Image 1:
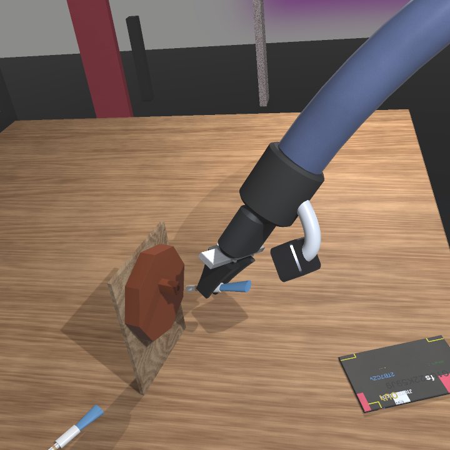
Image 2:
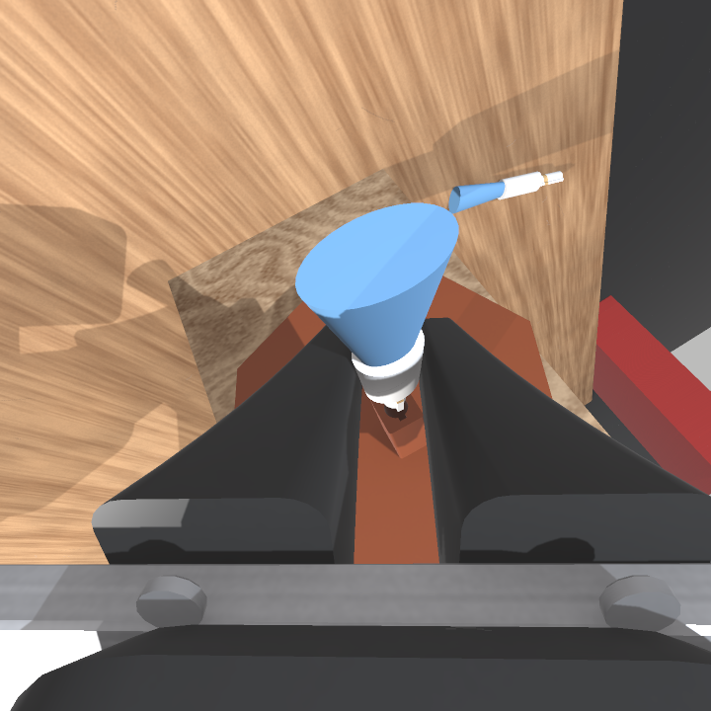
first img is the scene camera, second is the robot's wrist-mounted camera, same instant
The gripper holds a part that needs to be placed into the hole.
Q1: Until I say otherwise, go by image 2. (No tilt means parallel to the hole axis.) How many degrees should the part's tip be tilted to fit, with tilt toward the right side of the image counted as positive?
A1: 2.2°
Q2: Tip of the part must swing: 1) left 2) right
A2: 2
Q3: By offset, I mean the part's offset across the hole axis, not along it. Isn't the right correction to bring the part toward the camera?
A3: No
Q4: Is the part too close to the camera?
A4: Yes.
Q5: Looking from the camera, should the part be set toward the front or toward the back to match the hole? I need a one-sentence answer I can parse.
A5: It should be set toward the back.
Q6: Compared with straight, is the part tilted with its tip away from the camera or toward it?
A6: It's tilted with its tip away from the camera.
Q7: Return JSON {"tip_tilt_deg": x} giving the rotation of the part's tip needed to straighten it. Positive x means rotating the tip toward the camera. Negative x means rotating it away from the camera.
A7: {"tip_tilt_deg": 15.1}
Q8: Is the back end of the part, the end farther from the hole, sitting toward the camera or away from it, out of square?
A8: Toward the camera
